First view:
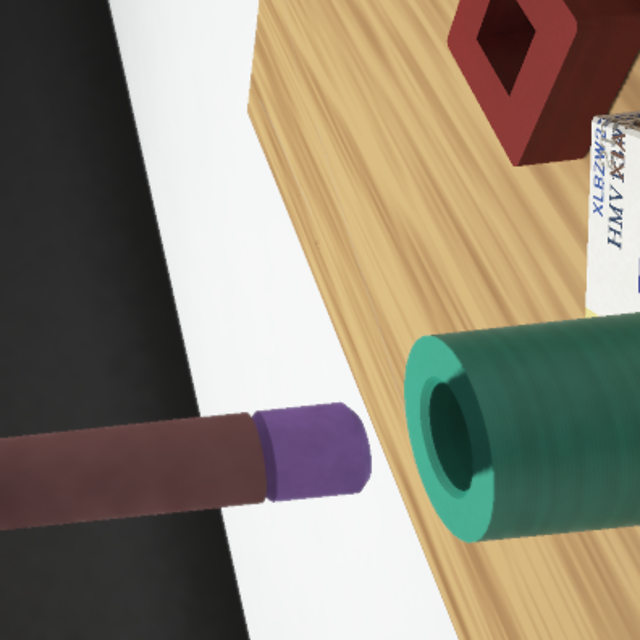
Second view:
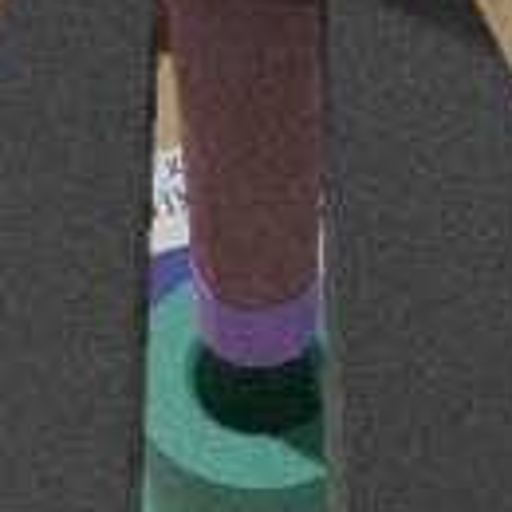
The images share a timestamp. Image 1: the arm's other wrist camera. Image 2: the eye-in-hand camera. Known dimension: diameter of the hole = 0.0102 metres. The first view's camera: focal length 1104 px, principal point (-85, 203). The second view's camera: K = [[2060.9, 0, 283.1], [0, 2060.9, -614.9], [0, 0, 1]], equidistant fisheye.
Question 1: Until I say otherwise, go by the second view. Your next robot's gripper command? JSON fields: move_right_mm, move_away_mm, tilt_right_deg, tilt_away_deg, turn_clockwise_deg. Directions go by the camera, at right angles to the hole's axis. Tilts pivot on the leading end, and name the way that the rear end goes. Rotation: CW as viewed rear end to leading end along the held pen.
{"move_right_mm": 0.0, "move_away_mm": 0.0, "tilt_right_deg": 0, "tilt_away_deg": 0, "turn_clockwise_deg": 0}
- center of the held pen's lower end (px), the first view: (359, 446)
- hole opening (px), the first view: (445, 436)
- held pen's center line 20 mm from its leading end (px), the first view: (148, 468)
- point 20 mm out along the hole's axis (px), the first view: (232, 459)
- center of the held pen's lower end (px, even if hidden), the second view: (258, 320)
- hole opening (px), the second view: (261, 371)
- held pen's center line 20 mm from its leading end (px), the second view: (251, 169)
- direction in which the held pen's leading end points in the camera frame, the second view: [0.01, 0.82, 0.58]
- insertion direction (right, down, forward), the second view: [0.01, 0.82, 0.58]
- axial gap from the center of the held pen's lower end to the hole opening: 0.0080 m
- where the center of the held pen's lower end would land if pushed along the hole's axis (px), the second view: (261, 372)
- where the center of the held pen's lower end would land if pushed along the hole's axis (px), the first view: (445, 437)
